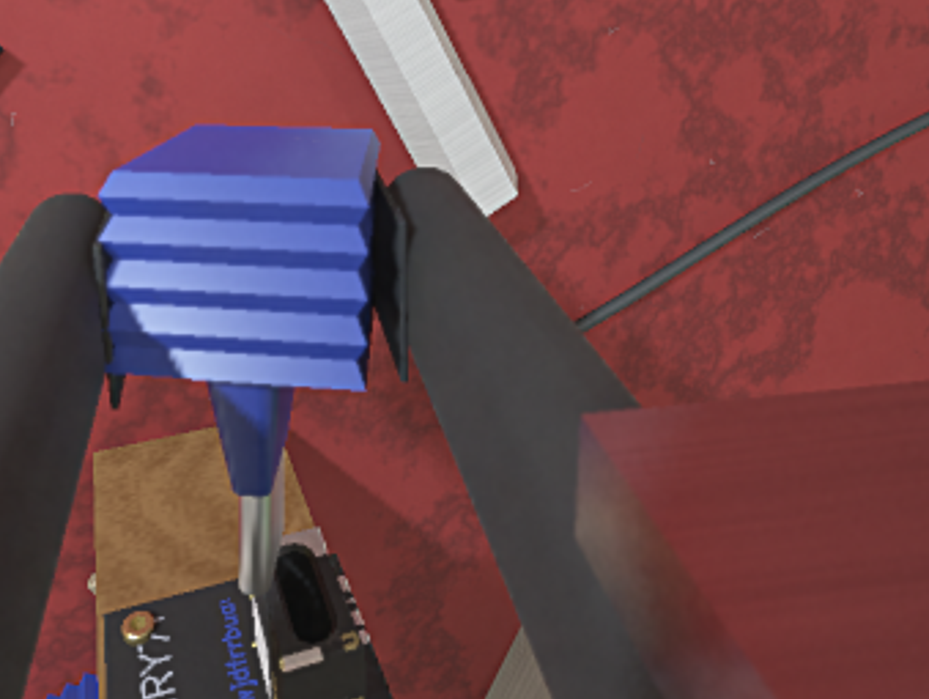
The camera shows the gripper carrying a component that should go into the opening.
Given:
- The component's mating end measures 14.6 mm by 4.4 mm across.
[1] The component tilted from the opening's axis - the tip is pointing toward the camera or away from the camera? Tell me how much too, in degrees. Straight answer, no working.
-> toward, 8°

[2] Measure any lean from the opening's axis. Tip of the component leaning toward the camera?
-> Yes

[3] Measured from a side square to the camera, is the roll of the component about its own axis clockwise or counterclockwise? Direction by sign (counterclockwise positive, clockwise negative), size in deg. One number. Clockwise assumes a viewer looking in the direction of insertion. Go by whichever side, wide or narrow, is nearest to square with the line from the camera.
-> -10

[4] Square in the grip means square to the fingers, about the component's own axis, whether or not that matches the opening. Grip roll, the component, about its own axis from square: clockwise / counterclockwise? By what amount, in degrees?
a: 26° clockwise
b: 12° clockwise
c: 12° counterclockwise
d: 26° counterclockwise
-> b

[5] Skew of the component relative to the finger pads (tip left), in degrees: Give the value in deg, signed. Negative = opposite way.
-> +3

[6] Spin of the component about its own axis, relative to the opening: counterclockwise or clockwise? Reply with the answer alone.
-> clockwise

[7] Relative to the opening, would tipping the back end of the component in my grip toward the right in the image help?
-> No

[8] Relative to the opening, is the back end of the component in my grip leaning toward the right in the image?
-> Yes

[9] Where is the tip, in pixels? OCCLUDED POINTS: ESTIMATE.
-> (261, 559)

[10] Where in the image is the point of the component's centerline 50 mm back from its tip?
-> (262, 208)

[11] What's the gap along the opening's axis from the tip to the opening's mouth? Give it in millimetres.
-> 5.9 mm

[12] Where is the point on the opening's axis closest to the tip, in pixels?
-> (300, 554)

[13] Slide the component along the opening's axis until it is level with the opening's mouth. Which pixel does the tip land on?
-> (264, 594)

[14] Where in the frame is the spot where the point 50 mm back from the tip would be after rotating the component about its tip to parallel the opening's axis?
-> (239, 225)
